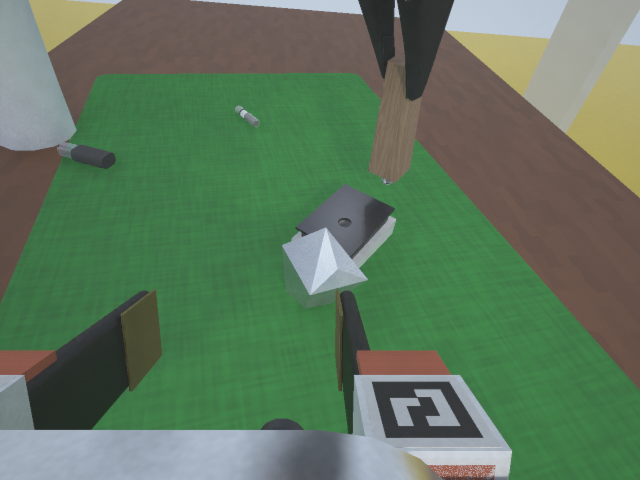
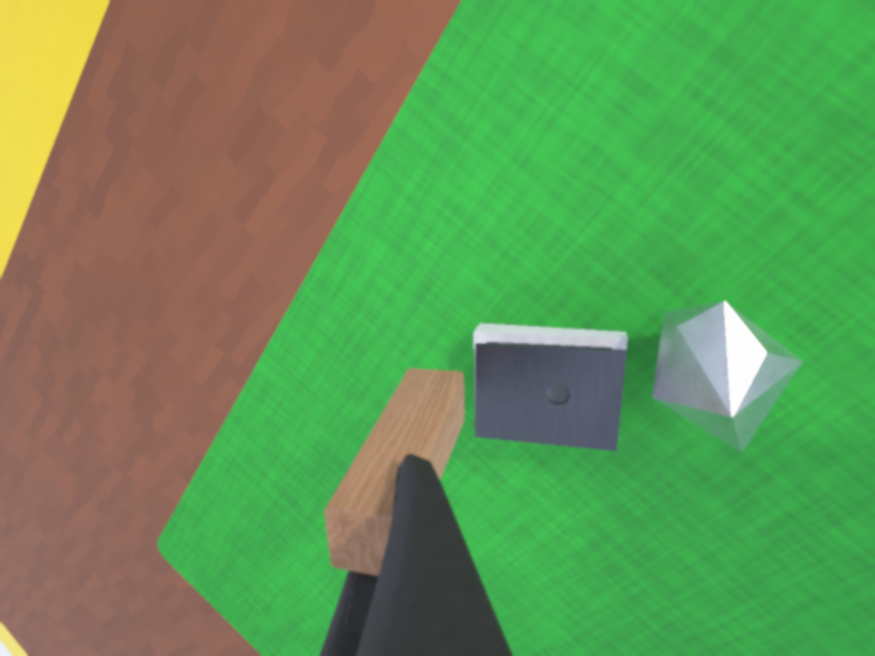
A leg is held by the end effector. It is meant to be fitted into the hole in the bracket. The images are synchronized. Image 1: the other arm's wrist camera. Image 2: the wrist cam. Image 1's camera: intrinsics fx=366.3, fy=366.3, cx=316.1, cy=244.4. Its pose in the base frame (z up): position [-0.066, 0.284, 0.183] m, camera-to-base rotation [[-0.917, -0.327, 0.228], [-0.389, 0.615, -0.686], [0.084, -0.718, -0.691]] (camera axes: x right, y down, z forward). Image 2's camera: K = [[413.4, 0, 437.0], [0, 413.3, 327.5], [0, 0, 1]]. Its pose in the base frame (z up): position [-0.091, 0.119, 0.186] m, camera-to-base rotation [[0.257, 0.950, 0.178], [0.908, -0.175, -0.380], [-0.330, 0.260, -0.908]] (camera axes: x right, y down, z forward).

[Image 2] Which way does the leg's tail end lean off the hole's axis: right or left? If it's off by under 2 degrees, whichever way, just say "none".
none
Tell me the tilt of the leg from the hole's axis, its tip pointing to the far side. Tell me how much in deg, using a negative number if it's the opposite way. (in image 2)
-1
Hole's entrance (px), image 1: (344, 222)
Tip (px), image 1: (387, 181)
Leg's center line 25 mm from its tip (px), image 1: (392, 152)
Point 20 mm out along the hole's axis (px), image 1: (347, 200)
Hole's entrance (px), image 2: (558, 394)
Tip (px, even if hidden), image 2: (441, 384)
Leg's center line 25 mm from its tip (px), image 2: (427, 413)
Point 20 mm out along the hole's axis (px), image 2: (560, 417)
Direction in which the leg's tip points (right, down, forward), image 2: [0.22, -0.29, 0.93]
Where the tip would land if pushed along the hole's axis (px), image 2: (445, 377)
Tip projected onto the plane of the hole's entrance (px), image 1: (385, 190)
